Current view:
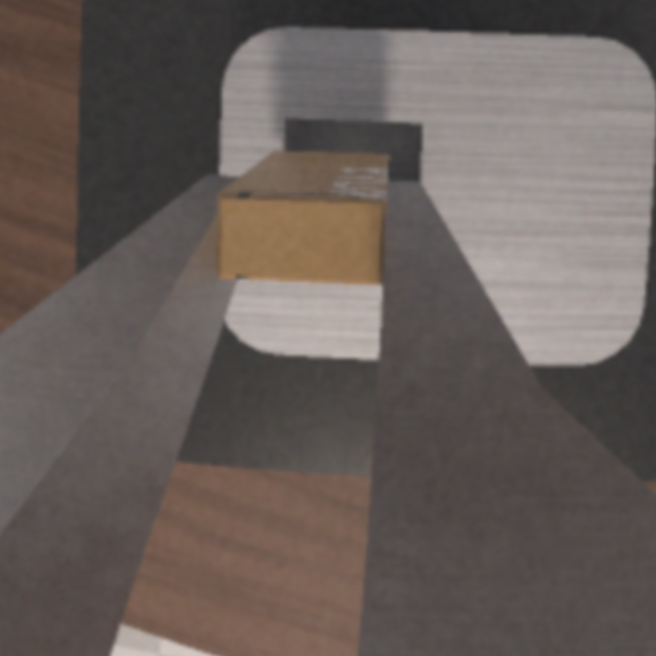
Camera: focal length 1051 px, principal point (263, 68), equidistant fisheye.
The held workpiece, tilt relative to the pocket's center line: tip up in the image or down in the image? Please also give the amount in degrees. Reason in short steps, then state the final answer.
Tip at (330, 182)
50 mm back along its center line: (303, 233)
If it were straight, that would be at (303, 233)
The difference has a component of 0.0 px up in the image
At about 8.63 px/mm, that's 0.0 / 8.63 = 0.0 mm
Its rear end leans asin(0.0 / 50) = 0° that way
So: 0°

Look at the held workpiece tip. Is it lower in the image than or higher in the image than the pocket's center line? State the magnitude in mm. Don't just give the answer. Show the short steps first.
Tip at (330, 182), pocket at (352, 164)
Gap along the axis ≈ 10.3 mm
Pushed straight in, it lands at (333, 174)
Its miss has a component of 11.1 px down in the image
Scale that way ≈ 5.83 px/mm
Offset = 11.1 / 5.83 = 1.9 mm
So: lower, 1.9 mm
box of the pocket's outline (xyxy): [281, 117, 423, 209]
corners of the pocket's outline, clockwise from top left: (284, 117), (423, 123), (419, 209), (281, 203)
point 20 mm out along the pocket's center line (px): (347, 177)
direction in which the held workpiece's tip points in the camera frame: [0.12, -0.01, 0.99]
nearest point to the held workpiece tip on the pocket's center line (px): (349, 170)
